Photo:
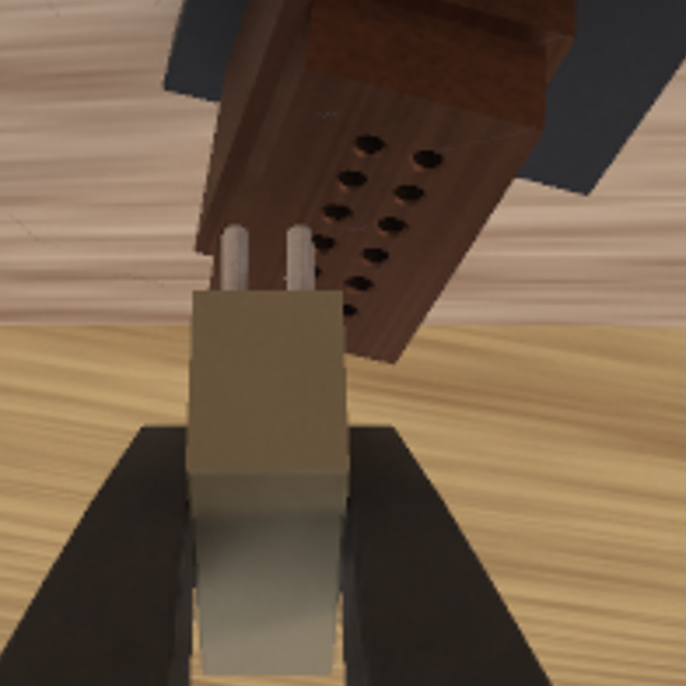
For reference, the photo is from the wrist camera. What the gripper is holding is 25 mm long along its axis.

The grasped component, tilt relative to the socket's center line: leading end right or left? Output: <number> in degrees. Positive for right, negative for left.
-6

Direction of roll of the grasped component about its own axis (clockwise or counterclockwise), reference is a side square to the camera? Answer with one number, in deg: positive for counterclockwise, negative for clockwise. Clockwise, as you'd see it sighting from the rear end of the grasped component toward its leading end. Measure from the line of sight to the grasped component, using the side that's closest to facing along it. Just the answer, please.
0

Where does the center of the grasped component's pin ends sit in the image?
x=267, y=334

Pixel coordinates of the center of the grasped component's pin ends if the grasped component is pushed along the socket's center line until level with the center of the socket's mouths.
x=281, y=233

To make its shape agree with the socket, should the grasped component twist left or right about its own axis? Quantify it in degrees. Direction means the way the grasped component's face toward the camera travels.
right, 14°

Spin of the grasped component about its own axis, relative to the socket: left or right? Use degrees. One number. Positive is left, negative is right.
+14

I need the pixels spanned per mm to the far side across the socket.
6.4

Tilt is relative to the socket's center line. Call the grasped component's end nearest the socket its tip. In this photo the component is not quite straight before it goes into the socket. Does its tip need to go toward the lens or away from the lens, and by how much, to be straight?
Toward the lens, 8°

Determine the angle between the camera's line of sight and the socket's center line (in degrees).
55°

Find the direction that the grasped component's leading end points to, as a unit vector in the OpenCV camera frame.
[0.00, -0.79, 0.62]

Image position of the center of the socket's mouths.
x=356, y=236

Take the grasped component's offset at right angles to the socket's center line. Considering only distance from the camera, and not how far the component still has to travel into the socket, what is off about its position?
It is too far from the camera

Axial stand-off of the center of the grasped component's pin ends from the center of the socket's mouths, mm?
10.7 mm

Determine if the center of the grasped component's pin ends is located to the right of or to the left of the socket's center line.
left

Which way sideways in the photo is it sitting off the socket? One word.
left
